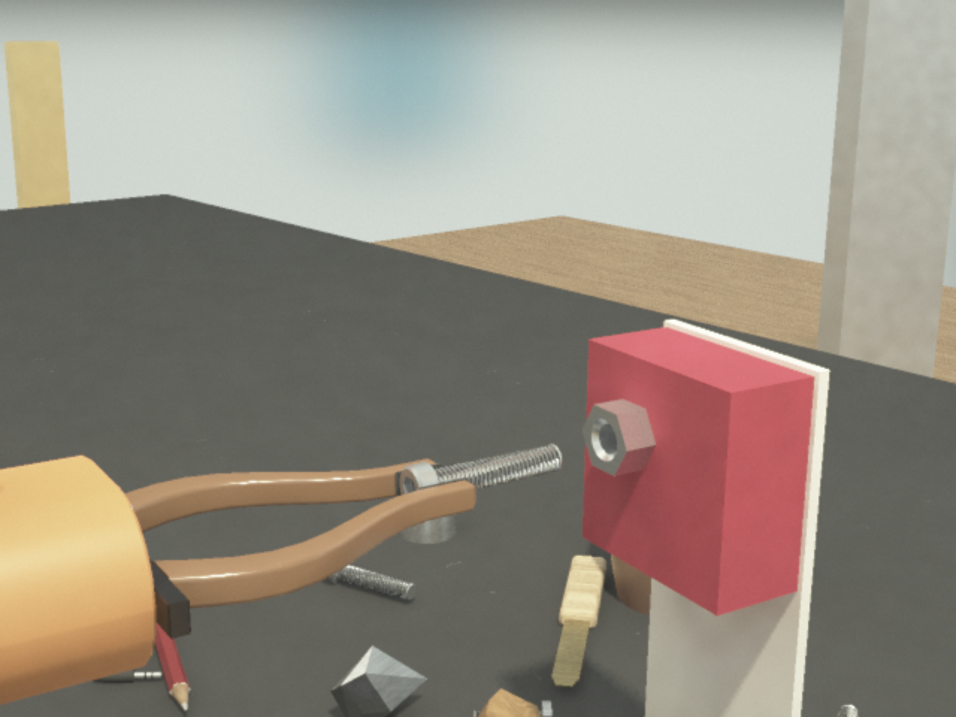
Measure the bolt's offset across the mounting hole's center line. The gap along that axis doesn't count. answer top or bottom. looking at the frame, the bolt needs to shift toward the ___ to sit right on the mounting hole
top
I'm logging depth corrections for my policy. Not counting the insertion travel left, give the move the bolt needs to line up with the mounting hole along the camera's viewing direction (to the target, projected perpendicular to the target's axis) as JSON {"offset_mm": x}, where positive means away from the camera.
{"offset_mm": 3.4}
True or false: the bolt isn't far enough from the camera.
True
